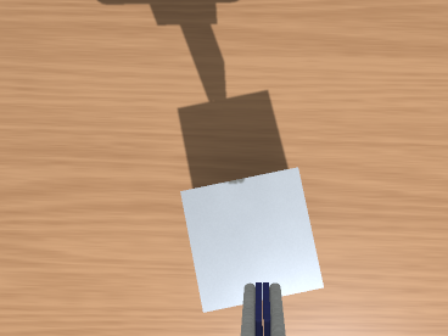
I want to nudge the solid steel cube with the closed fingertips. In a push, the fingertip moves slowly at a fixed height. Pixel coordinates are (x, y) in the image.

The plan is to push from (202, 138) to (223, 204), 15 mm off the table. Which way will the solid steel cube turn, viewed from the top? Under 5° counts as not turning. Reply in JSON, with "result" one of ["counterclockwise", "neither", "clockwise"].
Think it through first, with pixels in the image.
In the image, it goes mostly down.
The center of mass is at (252, 231).
The push's line passes left of the center of mass.
Pushing down, left of the center of mass, turns it counterclockwise.
Answer: {"result": "counterclockwise"}
